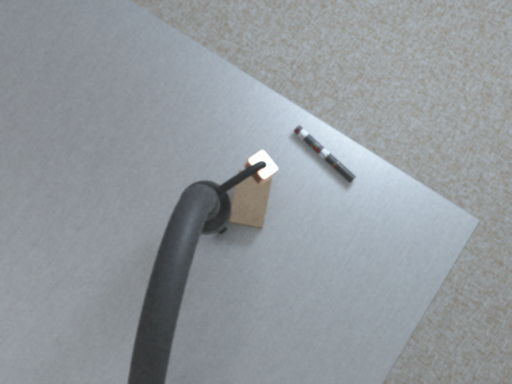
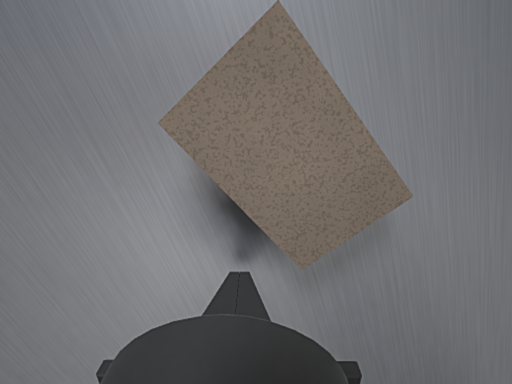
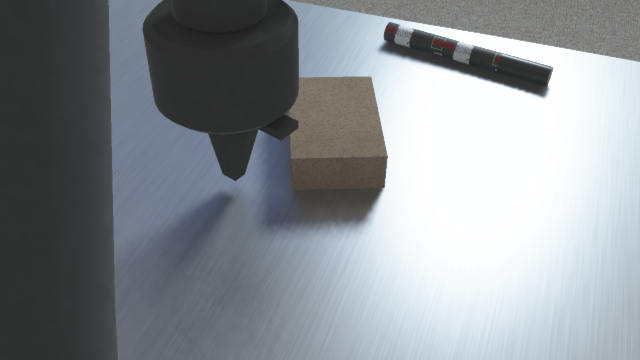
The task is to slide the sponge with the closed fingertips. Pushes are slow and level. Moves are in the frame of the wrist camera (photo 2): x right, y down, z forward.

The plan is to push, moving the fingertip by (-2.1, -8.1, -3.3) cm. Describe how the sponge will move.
It slides, and turns clockwise by about 15° (seen from above).

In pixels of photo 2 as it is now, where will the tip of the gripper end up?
(190, 123)

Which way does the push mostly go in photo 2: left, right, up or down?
up

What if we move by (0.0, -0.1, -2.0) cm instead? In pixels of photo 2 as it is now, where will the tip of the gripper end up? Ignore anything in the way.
(237, 288)

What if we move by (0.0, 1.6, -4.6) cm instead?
(232, 353)
